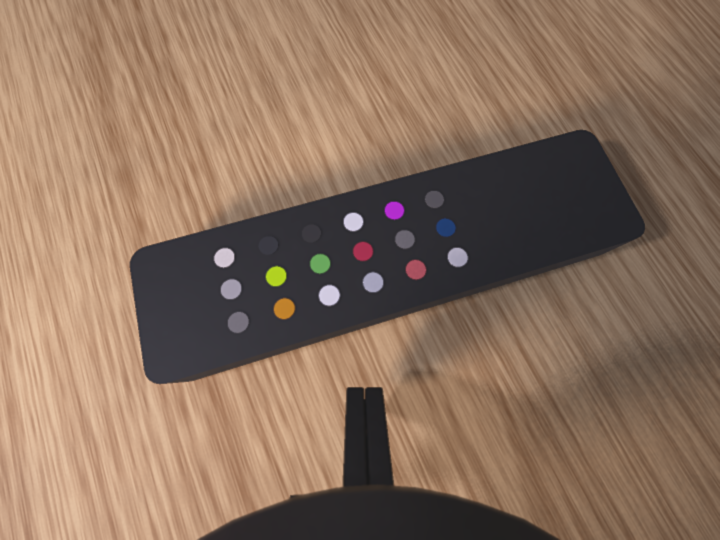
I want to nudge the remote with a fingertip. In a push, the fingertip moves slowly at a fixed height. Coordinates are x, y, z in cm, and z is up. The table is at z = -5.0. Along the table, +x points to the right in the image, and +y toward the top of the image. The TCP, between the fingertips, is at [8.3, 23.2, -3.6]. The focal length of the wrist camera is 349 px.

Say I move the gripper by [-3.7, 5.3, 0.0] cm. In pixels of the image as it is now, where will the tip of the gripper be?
[265, 254]

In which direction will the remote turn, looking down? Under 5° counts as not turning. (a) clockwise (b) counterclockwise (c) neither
a

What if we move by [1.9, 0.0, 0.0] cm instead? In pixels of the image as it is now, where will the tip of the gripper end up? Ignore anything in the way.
[421, 404]
